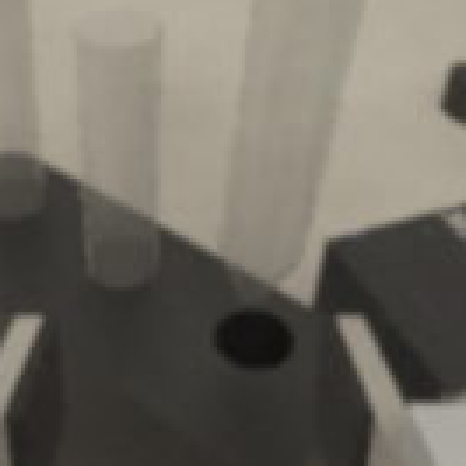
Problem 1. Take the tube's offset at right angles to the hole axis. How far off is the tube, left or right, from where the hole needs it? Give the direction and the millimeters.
1.5 mm left
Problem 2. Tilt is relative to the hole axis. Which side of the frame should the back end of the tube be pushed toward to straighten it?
Left
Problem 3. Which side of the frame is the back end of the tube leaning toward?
Right
